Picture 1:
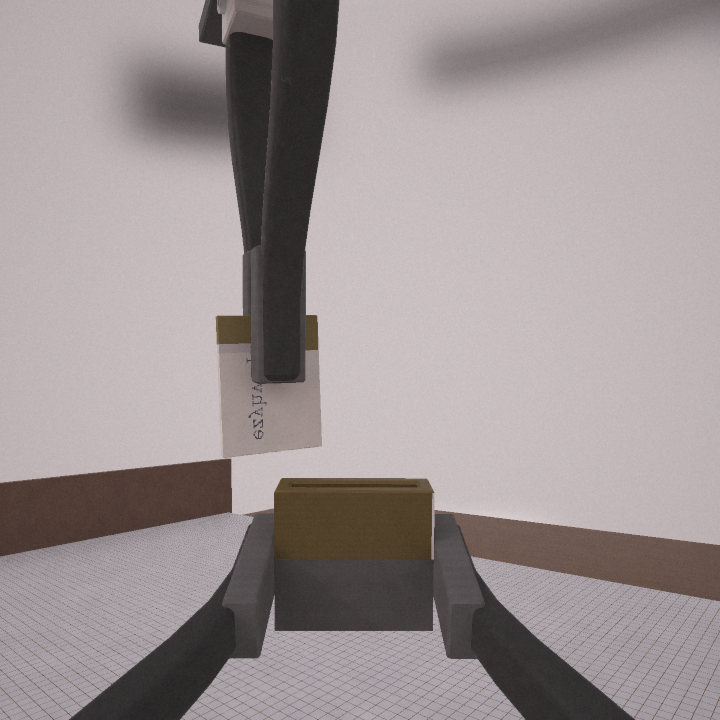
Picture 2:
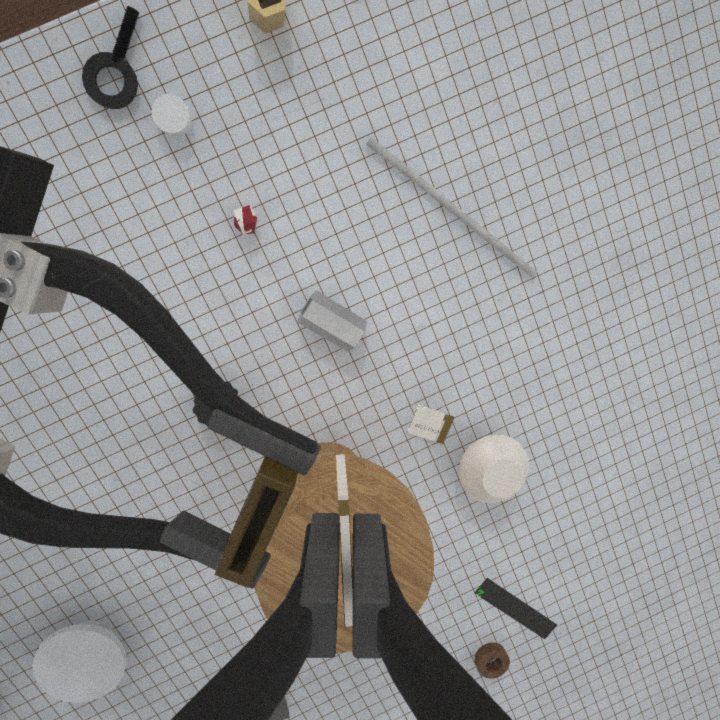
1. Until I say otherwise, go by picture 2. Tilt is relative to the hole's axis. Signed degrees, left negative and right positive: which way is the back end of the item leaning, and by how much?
+2°
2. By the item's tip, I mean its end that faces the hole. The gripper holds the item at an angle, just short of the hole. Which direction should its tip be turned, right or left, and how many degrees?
Right, 2 degrees
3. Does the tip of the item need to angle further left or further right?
Further right
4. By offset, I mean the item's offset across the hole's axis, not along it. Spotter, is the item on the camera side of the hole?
Yes
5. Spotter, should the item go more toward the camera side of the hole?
No
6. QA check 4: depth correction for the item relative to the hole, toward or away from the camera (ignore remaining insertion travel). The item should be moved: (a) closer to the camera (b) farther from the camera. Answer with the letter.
b
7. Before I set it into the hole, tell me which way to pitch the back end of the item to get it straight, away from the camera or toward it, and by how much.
Away from the camera by 2°
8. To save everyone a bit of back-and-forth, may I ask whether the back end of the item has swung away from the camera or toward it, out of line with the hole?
Toward
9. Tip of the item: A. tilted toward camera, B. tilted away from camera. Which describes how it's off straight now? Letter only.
B
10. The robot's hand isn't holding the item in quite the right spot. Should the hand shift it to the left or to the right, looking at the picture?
It should shift it to the left.
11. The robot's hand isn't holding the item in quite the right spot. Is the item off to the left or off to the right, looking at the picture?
It's off to the right.
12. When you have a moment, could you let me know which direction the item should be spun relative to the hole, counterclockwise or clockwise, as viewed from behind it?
Clockwise
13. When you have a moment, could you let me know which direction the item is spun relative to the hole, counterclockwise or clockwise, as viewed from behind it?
Counterclockwise
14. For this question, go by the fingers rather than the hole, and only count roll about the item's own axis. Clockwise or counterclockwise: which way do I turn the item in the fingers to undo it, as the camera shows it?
clockwise
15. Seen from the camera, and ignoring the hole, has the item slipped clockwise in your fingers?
No
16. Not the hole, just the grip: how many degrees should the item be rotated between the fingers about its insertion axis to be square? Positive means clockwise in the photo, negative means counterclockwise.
3°
